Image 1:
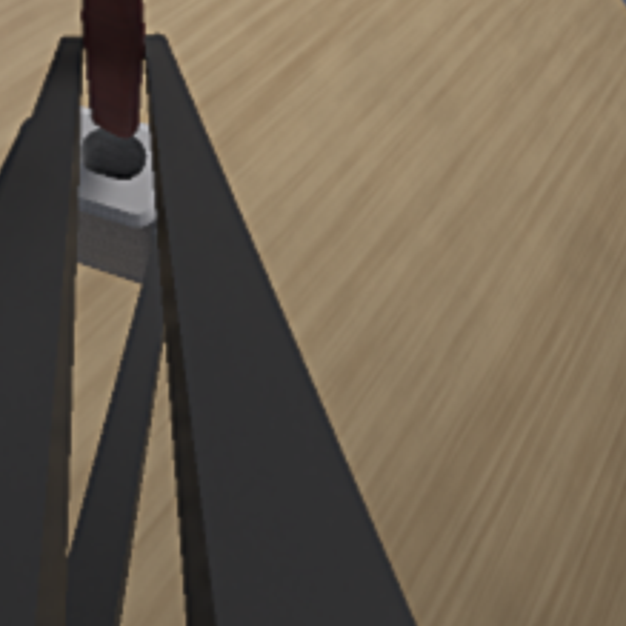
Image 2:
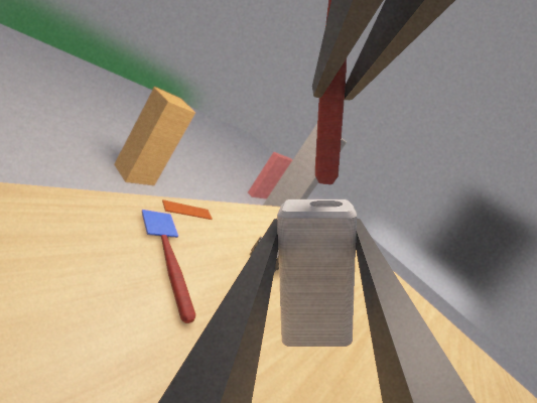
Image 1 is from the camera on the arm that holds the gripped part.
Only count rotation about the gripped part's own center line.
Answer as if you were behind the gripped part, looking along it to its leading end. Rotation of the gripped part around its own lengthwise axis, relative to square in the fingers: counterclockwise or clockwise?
Clockwise
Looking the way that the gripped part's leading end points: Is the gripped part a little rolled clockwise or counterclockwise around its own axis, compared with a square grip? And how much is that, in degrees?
27° clockwise
